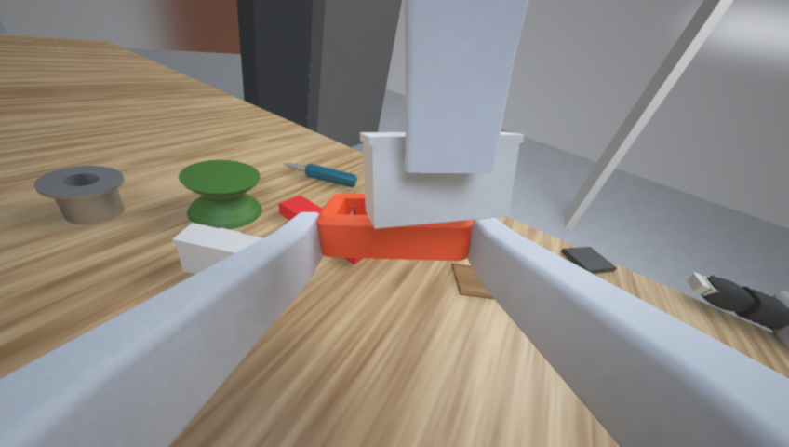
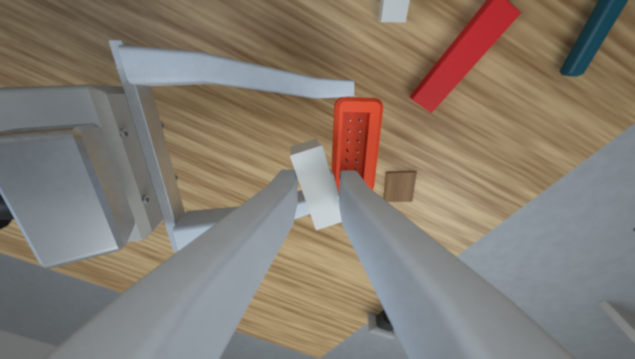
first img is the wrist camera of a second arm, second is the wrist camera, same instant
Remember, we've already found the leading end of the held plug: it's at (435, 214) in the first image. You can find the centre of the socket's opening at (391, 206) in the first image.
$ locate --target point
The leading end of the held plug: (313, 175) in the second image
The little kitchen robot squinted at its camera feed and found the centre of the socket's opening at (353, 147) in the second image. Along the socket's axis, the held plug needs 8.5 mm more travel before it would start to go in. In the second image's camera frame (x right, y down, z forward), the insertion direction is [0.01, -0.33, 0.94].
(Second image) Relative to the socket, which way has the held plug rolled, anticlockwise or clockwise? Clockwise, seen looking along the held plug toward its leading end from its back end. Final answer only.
Anticlockwise

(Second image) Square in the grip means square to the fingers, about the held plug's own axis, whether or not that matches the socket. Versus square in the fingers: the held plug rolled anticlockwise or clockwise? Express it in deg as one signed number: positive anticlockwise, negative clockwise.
18

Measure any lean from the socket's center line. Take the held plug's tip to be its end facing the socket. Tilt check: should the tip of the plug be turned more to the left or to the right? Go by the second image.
right

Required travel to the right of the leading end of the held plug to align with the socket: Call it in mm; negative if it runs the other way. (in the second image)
22.9

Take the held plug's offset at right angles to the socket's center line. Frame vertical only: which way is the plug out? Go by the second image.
Toward the bottom

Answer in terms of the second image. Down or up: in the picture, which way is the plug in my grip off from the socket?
down

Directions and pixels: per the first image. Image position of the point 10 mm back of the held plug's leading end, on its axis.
(437, 180)

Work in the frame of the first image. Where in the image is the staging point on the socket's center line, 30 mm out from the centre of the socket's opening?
(390, 124)

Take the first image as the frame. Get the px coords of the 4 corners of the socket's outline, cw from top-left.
(344, 198), (442, 199), (445, 216), (335, 214)

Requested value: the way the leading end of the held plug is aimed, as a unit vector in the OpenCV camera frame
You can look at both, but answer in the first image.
[0.00, 0.93, 0.36]

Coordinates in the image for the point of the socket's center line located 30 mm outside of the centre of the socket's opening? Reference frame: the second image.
(362, 160)

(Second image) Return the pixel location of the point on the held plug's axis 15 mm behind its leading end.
(317, 184)

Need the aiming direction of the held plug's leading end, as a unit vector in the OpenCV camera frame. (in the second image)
[-0.12, -0.34, 0.93]

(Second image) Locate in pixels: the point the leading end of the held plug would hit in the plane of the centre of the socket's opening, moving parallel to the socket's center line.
(314, 170)

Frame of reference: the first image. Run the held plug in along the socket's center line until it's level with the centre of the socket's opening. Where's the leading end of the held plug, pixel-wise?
(433, 238)

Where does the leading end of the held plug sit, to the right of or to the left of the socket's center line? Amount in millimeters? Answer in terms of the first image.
14.5 mm right

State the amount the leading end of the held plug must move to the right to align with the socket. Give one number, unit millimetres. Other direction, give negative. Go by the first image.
-14.5
